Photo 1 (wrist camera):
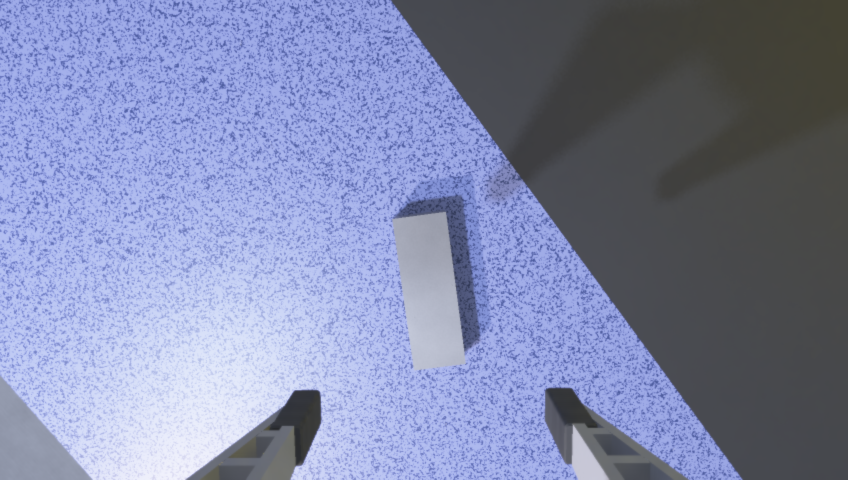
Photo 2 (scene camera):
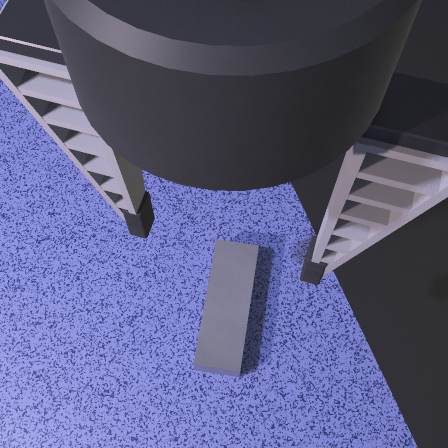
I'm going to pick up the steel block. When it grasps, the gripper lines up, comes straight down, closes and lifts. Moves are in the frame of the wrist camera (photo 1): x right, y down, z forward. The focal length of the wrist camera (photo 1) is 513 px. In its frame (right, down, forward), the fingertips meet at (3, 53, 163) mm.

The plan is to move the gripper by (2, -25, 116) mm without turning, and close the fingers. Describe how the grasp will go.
It's held firmly, and lifts cleanly.

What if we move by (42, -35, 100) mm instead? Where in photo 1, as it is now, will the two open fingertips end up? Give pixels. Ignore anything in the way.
(441, 274) and (579, 273)

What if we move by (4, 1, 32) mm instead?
(349, 380) and (535, 379)

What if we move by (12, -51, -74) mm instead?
(302, 250) and (712, 245)

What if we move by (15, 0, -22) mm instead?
(359, 433) and (618, 431)

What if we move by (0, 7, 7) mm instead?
(325, 419) and (539, 417)

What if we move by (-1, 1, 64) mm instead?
(347, 362) and (507, 360)

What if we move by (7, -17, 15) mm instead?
(351, 343) and (555, 341)

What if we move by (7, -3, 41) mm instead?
(358, 364) and (536, 363)
